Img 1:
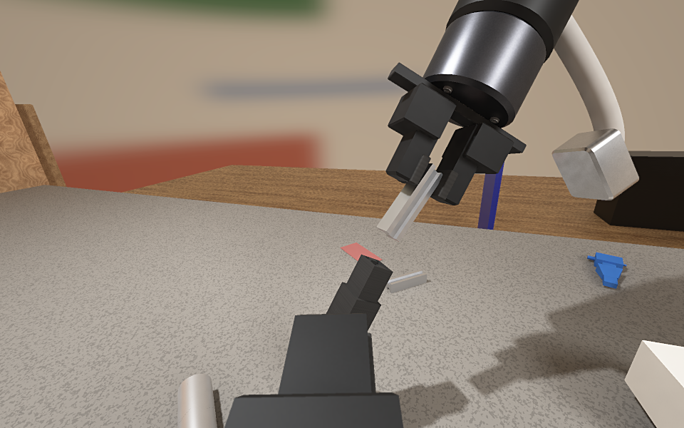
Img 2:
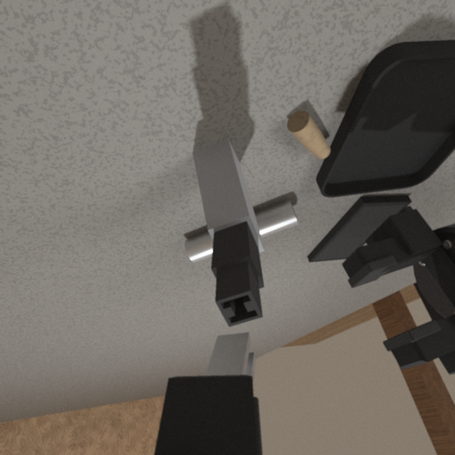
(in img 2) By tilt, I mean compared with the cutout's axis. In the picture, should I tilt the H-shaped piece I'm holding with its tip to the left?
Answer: Yes
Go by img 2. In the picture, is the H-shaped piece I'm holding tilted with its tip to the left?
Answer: No
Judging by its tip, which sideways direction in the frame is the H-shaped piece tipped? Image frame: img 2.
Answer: Right
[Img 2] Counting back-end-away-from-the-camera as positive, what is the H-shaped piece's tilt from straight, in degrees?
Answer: -11.2 degrees
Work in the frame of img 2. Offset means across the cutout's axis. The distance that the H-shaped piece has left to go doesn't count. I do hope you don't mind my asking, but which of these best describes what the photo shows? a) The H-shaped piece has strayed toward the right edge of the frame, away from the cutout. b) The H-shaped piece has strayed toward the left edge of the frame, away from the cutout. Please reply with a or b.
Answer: b
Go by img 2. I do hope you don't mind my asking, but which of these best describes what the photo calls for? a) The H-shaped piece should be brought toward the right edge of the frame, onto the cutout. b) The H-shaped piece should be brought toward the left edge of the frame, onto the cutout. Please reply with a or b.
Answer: a
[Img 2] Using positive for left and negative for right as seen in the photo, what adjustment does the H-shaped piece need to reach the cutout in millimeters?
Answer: -1.4 mm
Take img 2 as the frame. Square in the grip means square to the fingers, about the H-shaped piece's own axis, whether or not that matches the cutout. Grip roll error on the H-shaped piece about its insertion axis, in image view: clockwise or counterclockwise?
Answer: counterclockwise
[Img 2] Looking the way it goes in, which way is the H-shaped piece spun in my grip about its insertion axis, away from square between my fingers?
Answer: Counterclockwise
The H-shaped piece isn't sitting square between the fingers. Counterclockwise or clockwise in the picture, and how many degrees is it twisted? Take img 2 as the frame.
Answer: Counterclockwise, 12.7°
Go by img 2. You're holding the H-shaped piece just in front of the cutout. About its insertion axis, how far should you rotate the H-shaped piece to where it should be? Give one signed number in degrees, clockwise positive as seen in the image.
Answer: -7.5°
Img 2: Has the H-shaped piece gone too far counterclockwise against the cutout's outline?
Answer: No
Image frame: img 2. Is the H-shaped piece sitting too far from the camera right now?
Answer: Yes
